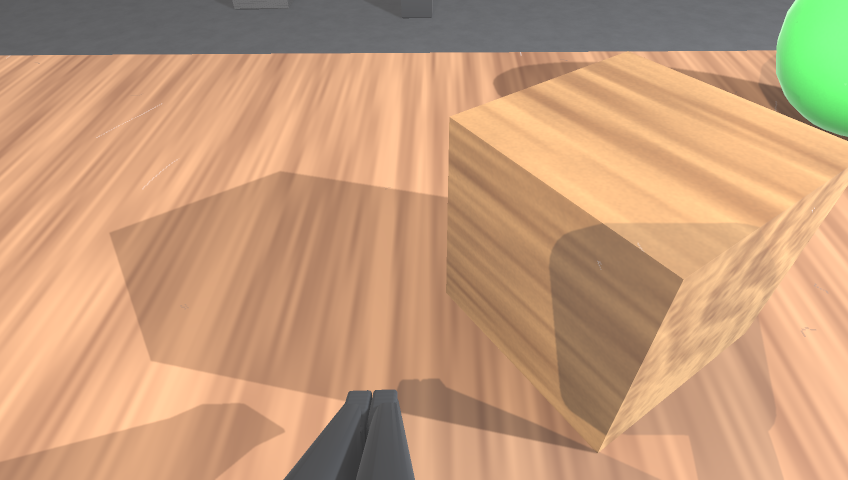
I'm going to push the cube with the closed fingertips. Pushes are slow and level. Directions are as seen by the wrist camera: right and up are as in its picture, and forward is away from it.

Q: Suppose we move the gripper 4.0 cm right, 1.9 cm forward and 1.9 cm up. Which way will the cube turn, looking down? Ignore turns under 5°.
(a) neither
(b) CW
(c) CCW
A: a

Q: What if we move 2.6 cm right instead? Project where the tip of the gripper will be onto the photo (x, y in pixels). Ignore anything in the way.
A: [508, 407]

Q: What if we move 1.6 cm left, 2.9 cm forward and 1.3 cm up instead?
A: [321, 318]
